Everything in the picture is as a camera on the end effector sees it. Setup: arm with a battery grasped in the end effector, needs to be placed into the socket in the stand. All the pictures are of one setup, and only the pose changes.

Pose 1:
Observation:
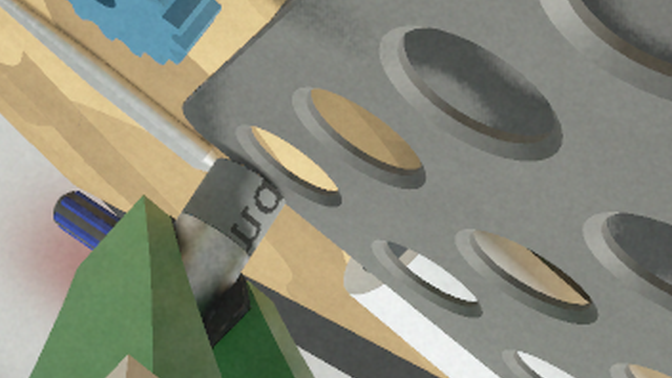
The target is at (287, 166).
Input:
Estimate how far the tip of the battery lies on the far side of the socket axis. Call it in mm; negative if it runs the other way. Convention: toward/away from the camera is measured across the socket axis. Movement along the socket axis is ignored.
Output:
+18
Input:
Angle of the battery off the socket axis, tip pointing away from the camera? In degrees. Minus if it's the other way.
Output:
-1

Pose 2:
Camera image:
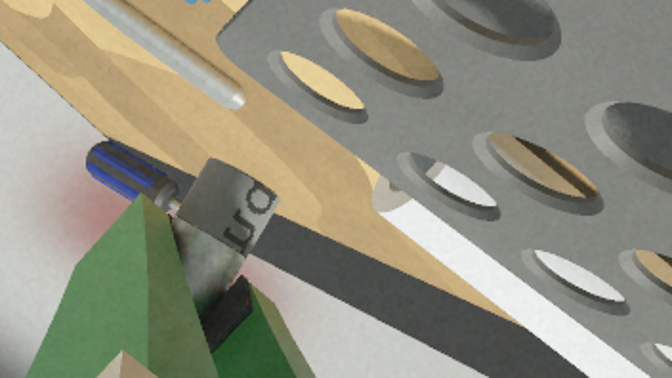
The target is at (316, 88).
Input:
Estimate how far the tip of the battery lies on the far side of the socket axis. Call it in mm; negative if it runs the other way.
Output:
+5
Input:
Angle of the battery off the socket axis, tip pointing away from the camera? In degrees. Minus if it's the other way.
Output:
-5

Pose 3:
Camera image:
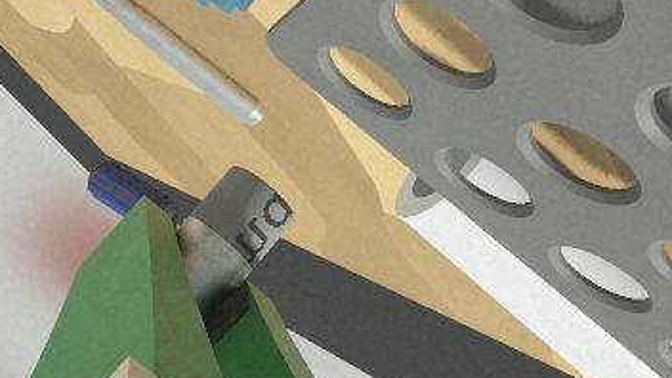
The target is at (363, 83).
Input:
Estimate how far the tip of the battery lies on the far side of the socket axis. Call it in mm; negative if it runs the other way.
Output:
0
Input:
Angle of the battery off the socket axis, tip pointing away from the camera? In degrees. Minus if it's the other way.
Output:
-2

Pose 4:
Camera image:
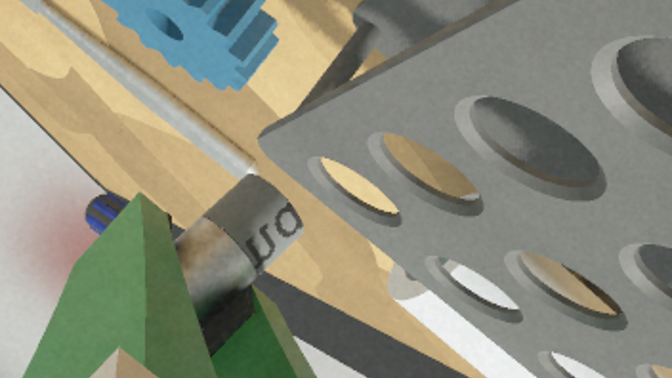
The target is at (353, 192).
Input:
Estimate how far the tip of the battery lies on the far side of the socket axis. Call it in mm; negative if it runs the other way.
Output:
-4
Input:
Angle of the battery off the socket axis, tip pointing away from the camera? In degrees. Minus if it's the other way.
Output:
+3

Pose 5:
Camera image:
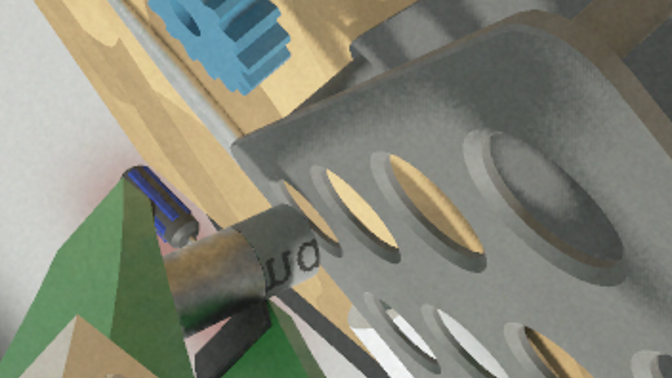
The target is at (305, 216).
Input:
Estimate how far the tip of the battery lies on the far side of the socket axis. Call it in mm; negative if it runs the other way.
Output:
-6
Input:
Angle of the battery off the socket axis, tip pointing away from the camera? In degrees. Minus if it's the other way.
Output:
+17

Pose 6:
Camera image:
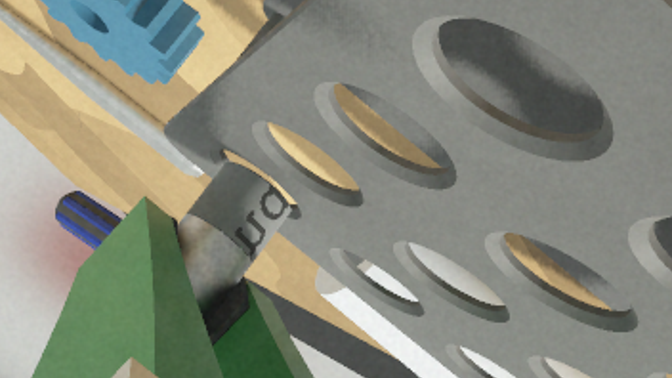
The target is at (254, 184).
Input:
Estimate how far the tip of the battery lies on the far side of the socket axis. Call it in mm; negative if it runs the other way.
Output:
-4
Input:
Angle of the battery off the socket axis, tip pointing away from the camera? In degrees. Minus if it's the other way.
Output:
0
